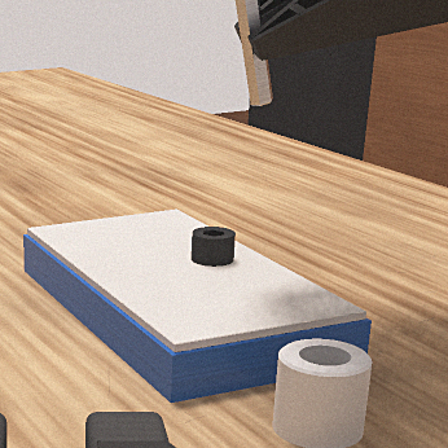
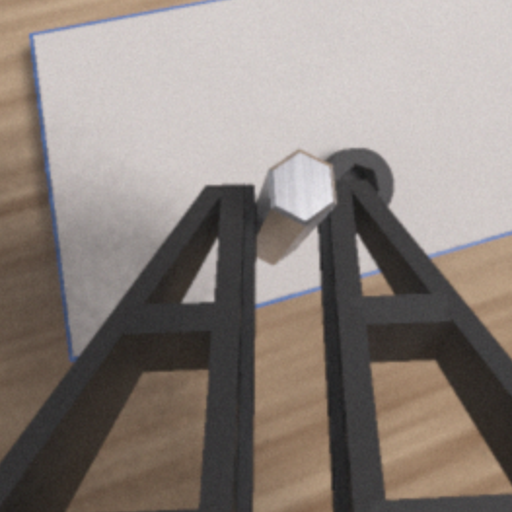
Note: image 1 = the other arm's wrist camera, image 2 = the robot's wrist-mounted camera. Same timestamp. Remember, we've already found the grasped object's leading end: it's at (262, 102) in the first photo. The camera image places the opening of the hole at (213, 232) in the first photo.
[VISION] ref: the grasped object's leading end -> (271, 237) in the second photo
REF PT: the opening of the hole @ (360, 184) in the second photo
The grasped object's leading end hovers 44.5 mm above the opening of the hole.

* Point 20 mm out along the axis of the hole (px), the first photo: (216, 171)
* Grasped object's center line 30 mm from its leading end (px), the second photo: (301, 187)
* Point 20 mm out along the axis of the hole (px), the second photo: (388, 186)
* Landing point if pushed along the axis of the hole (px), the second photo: (244, 214)
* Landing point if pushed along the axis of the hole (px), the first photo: (251, 253)

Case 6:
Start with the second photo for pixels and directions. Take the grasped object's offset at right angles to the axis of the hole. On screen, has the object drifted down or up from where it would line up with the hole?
Down

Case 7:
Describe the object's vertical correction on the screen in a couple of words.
Move it up

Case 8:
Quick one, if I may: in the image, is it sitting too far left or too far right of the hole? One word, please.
left

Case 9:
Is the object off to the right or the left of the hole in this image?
The left

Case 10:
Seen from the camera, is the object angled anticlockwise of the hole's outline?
No

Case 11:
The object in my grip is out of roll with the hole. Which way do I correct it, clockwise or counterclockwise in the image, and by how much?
Counterclockwise, by 10°.

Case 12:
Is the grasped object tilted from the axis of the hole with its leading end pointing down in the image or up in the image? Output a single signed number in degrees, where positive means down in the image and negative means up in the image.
13

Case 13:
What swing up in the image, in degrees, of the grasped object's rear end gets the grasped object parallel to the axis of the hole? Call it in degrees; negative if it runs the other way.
-13

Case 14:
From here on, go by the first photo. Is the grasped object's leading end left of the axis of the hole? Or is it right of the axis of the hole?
Right

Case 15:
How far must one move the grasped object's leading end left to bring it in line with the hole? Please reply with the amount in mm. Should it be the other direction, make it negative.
12.0
